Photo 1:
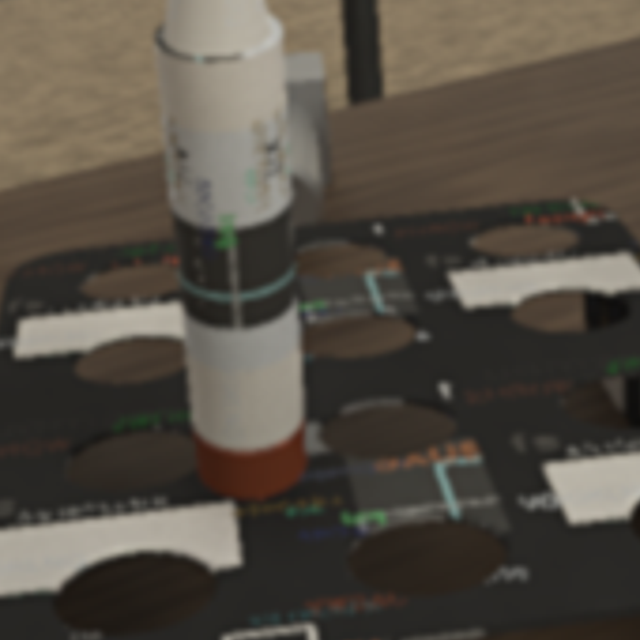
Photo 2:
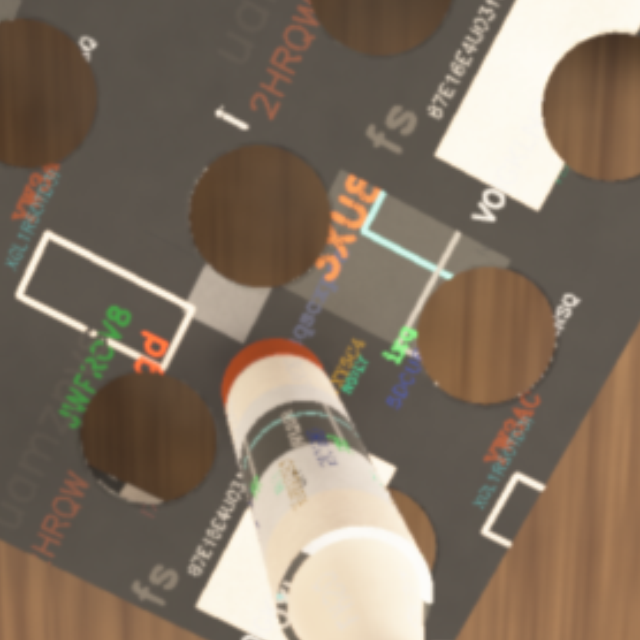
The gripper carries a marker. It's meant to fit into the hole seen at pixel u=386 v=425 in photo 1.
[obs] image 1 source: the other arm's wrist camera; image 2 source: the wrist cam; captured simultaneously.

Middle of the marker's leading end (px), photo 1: [252, 467]
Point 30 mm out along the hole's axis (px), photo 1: [375, 259]
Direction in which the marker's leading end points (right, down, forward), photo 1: [0.02, 0.85, 0.53]
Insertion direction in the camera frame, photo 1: [0.06, 0.94, 0.33]
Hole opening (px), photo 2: [259, 218]
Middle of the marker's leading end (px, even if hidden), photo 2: [273, 387]
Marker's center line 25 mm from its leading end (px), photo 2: [293, 438]
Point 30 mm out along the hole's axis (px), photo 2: [238, 237]
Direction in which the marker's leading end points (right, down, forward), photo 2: [-0.19, -0.30, 0.93]
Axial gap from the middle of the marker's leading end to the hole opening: 2.7 mm
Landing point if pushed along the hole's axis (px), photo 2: [275, 383]
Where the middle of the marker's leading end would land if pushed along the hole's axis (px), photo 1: [254, 482]
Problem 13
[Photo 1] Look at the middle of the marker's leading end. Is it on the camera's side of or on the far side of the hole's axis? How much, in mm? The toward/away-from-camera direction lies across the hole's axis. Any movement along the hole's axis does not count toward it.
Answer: 16.2 mm to the camera's side
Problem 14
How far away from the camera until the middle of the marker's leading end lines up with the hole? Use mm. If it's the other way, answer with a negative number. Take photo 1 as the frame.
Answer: 16.2
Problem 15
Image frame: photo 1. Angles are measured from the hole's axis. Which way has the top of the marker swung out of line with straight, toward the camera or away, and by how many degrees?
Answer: Toward the camera, 12.5°
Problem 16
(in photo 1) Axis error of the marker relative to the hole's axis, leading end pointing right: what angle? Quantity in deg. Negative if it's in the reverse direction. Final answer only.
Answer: -1.5
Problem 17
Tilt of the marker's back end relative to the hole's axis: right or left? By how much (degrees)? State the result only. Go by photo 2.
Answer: 11.4° right
